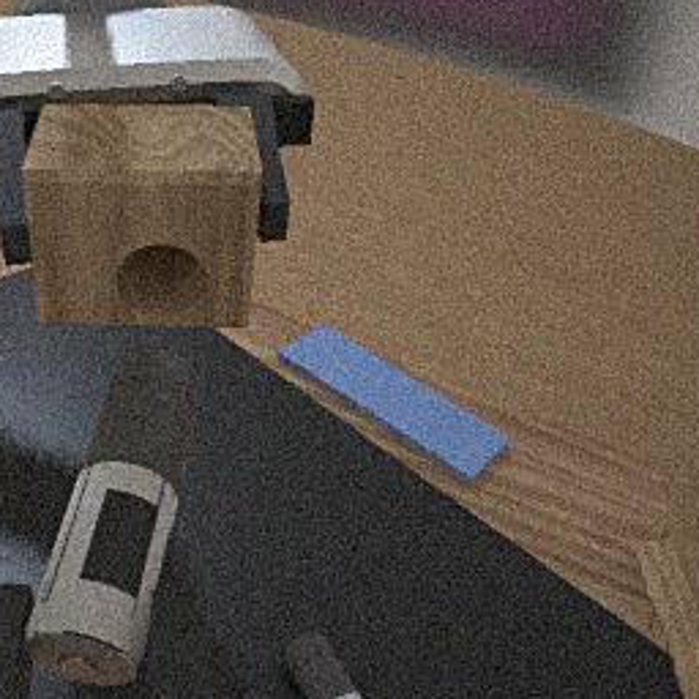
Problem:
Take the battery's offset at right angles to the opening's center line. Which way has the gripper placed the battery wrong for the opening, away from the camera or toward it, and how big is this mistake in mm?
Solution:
Away from the camera, 5.0 mm.

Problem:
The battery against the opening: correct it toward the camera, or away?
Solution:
toward the camera

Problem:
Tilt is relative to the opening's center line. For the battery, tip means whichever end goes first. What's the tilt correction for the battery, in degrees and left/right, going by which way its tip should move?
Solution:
10° left

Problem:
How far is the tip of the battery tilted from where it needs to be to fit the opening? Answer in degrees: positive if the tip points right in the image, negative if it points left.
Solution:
+10°
